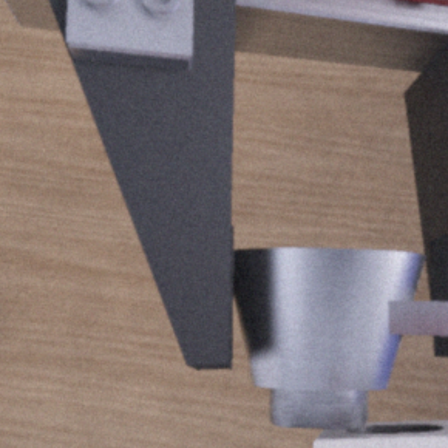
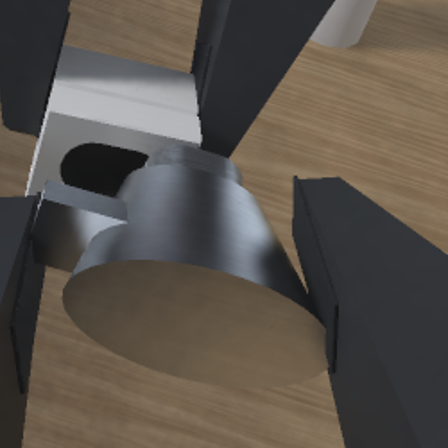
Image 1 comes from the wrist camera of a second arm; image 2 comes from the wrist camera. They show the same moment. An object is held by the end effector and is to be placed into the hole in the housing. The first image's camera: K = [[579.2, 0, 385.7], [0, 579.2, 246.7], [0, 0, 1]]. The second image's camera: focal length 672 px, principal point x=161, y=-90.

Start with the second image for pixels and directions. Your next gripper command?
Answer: Swing the object's rear end 2° to the right and 3° away from the viewer, pivoting on its tip. Turn it 2° anticlockwise, as seen from its rear end. Move the object 15.2 mm to the left and 1.2 mm away from the viewer. Then push it straight in.
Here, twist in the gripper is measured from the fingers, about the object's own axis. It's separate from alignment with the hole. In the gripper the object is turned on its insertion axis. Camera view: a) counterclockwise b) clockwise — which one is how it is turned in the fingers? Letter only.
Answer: b
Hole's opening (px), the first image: x=395, y=428
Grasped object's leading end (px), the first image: x=318, y=423
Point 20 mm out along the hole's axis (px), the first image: x=392, y=325
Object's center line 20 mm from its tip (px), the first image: x=322, y=315
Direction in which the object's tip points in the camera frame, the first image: [-0.02, 0.99, -0.12]
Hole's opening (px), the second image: x=110, y=174
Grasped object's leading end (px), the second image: x=193, y=175
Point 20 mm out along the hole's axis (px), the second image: x=105, y=262
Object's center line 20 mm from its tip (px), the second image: x=196, y=260
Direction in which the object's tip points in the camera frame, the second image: [0.02, -0.28, 0.96]
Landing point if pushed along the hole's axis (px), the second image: x=192, y=167
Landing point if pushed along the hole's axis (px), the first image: x=318, y=435
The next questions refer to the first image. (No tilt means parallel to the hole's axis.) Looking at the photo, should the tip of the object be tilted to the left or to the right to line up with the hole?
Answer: To the right.
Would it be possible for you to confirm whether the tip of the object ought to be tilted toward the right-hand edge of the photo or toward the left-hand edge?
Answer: It ought to be tilted toward the right-hand edge.
